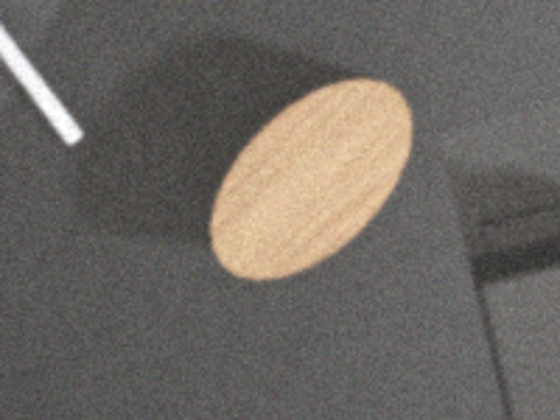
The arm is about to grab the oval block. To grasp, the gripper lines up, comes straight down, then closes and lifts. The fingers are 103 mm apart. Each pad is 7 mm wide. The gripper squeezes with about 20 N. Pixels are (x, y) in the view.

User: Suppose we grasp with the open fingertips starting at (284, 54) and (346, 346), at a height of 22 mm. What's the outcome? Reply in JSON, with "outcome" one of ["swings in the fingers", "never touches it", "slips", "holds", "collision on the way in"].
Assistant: {"outcome": "holds"}
